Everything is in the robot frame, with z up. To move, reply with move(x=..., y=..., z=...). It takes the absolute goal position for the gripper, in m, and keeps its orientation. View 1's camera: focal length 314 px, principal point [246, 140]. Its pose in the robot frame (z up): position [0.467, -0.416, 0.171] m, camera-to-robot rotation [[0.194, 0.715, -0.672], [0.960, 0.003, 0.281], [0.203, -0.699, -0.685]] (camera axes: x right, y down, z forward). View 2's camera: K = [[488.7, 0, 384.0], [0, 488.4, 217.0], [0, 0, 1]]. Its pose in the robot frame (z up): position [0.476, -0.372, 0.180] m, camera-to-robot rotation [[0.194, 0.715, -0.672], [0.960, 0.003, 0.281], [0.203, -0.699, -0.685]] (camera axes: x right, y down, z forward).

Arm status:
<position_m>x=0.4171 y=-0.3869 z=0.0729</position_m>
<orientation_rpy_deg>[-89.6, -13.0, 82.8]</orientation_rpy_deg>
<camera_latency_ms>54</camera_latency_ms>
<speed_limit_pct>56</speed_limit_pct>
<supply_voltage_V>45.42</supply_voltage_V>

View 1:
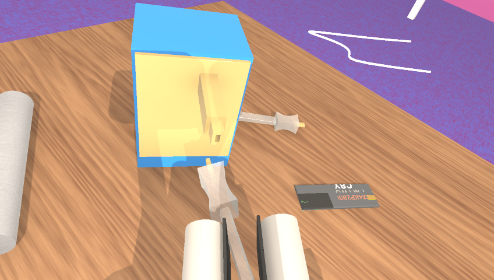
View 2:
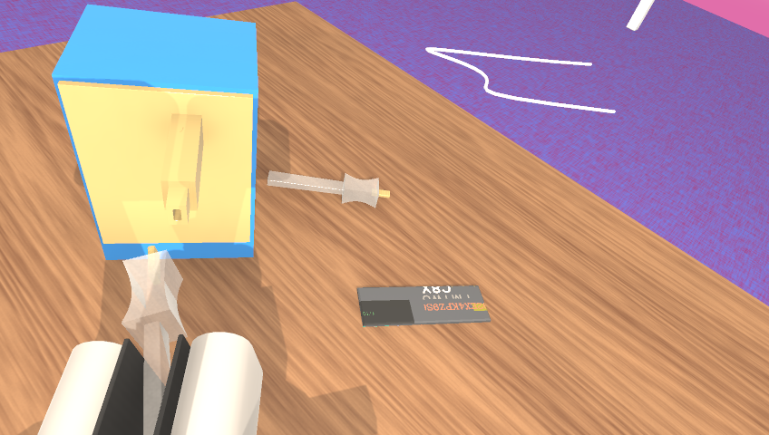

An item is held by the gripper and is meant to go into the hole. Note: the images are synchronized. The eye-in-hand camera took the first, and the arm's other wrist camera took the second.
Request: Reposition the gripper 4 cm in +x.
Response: move(x=0.4571, y=-0.3869, z=0.0729)
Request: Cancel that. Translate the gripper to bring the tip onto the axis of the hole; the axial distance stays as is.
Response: move(x=0.4171, y=-0.3817, z=0.0755)
